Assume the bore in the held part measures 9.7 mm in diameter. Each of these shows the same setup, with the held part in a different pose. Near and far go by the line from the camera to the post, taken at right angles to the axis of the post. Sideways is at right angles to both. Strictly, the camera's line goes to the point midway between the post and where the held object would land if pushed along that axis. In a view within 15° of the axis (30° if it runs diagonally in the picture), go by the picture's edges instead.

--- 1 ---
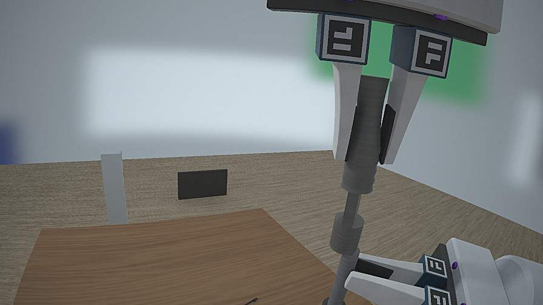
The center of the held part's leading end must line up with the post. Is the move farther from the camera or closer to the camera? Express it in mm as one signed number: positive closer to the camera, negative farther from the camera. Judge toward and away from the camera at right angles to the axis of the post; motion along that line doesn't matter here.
1.8
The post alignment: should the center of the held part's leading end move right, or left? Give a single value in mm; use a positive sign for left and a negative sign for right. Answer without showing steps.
-5.0
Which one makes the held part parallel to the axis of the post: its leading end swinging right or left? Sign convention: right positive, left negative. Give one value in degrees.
0

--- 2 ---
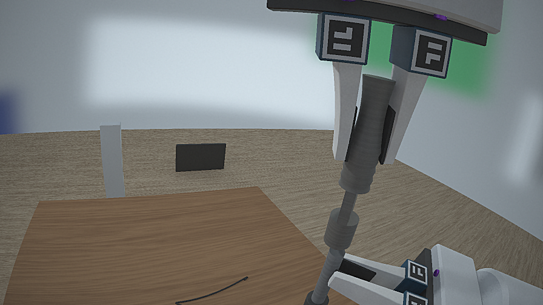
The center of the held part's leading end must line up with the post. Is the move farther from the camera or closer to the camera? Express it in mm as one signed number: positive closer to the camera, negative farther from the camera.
2.2
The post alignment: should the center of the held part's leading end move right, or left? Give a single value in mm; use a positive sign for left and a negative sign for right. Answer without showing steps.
-2.2
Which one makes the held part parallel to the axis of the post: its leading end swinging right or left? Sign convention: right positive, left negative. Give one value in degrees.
-1

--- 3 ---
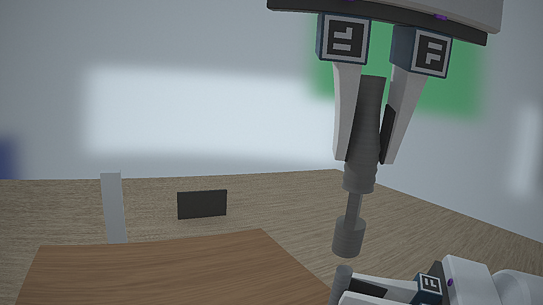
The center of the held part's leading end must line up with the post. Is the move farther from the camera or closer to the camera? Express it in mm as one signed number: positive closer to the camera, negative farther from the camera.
3.7
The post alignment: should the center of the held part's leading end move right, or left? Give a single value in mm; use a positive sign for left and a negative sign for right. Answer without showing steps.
-2.1
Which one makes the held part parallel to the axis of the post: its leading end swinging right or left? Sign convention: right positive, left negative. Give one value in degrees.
0

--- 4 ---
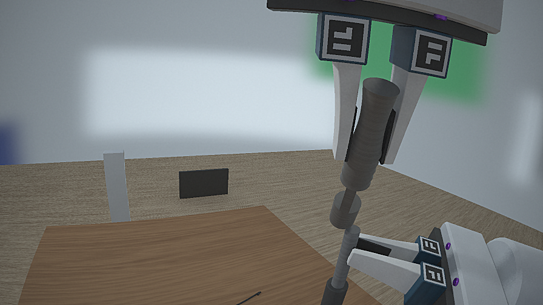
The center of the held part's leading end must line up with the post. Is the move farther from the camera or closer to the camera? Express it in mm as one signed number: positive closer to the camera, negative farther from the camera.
3.1
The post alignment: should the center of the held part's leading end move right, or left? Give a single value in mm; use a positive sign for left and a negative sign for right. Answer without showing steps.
-8.0
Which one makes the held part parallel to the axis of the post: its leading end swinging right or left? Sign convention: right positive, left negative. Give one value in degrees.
5

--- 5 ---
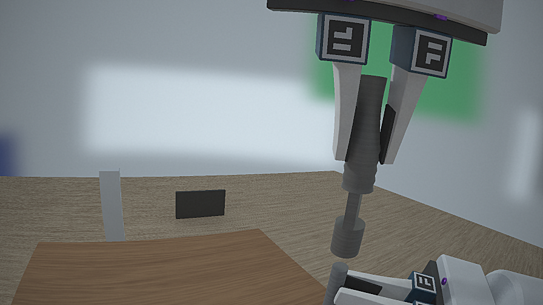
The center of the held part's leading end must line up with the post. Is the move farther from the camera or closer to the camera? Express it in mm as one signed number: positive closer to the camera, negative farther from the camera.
-0.1
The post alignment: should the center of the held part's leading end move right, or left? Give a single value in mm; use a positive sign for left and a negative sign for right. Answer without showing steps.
-0.1
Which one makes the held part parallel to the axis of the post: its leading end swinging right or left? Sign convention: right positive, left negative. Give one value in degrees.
0

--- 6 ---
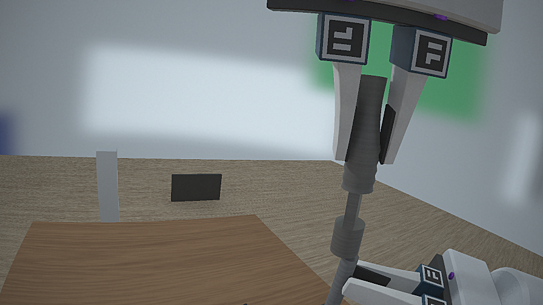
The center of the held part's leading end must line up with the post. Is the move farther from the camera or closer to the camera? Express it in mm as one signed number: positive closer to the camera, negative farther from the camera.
0.2
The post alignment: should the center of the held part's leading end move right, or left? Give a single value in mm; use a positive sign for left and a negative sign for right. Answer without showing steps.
-4.3
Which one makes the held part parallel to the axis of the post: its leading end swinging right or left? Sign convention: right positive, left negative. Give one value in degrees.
-4

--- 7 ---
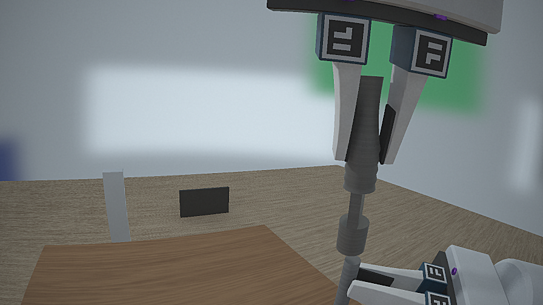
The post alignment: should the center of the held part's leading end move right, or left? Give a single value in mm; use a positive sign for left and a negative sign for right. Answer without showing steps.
-3.0
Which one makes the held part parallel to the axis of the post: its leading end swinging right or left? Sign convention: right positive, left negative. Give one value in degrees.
-2

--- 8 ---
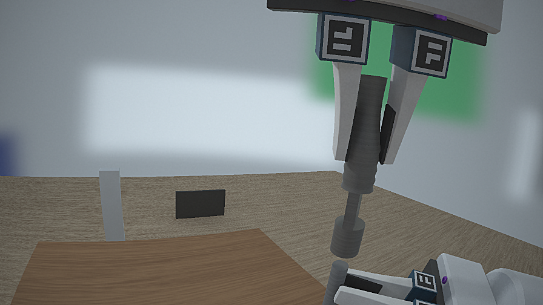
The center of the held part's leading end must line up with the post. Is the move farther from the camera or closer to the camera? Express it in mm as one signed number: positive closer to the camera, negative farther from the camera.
0.0
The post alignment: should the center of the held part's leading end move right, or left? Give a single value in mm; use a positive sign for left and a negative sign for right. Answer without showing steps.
0.0
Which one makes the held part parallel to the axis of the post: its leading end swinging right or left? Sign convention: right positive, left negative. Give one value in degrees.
0
